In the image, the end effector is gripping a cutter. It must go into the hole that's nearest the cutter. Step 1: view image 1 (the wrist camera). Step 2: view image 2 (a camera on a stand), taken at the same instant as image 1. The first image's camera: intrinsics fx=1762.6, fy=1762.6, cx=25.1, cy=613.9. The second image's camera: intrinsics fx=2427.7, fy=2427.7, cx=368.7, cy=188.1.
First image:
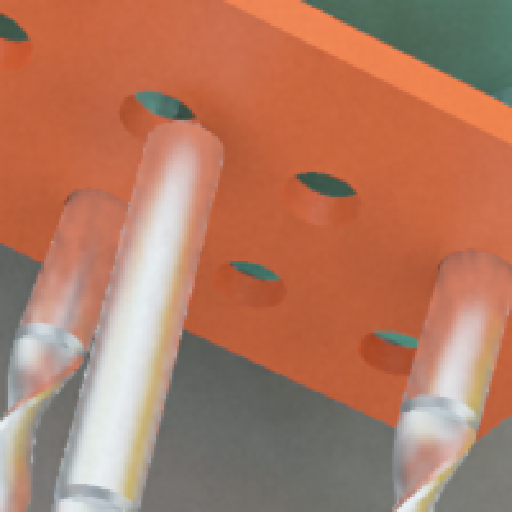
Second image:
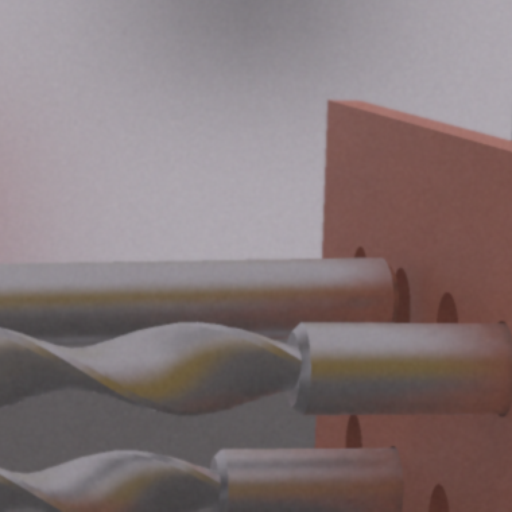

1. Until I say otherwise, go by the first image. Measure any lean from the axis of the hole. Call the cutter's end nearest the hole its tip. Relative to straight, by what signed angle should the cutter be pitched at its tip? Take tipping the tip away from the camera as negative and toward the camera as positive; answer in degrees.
-2°
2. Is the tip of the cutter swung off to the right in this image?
No.
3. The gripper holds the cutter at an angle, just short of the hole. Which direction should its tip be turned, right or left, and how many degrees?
Right, 5 degrees
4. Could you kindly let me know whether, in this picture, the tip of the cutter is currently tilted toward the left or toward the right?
The tip is tilted toward the left.
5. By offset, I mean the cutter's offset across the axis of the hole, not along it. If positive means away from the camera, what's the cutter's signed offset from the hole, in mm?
-1.0 mm
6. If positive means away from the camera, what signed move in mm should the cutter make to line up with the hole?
+1.0 mm
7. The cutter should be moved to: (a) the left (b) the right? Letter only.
a
